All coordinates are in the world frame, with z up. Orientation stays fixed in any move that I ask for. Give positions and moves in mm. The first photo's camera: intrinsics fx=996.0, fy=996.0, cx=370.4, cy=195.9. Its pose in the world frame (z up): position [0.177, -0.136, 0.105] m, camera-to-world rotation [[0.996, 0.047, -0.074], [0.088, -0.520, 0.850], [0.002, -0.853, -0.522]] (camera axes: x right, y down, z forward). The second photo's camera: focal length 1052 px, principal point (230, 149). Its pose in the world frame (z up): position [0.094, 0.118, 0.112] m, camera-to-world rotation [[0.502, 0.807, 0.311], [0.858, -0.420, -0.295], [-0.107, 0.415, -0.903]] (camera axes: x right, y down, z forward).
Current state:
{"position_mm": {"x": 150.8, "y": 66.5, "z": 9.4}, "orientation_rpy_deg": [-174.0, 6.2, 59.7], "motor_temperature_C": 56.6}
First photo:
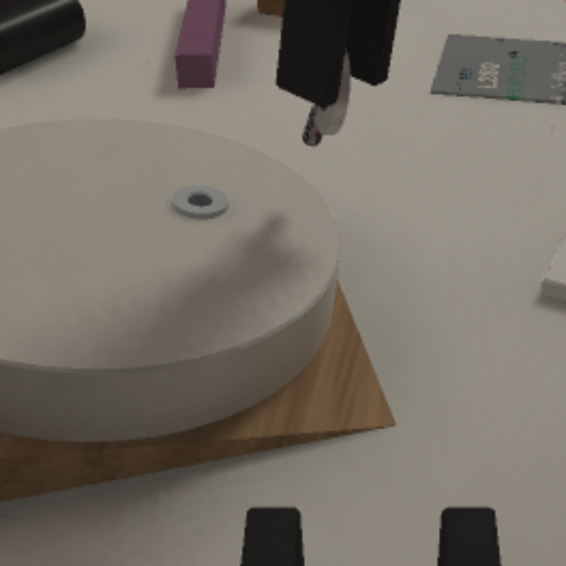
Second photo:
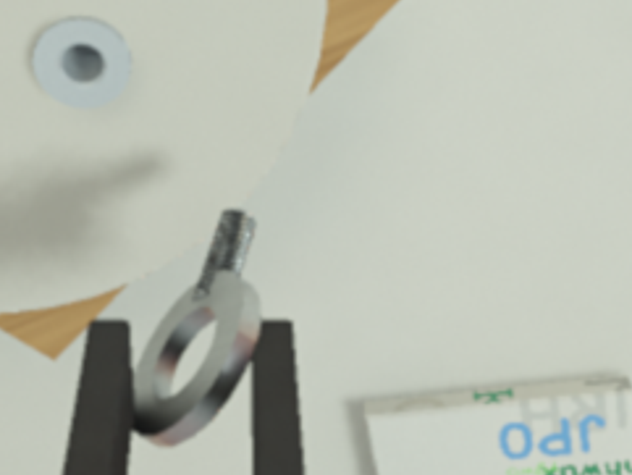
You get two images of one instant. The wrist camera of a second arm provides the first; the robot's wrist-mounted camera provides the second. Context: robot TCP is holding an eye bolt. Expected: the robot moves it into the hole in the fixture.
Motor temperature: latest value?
56.6 C
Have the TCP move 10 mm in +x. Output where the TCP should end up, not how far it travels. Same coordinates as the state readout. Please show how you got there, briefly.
Now at {"x": 150.8, "y": 66.5, "z": 9.4}
Move by {"x": 10.0, "y": 0.0, "z": 0.0}
x: 150.8 + 10.0 = 160.8
y: 66.5 + 0.0 = 66.5
z: 9.4 + 0.0 = 9.4
So: {"x": 160.8, "y": 66.5, "z": 9.4}
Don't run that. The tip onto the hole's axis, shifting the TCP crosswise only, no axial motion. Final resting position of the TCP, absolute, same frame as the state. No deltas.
{"x": 127.3, "y": 55.8, "z": 13.1}
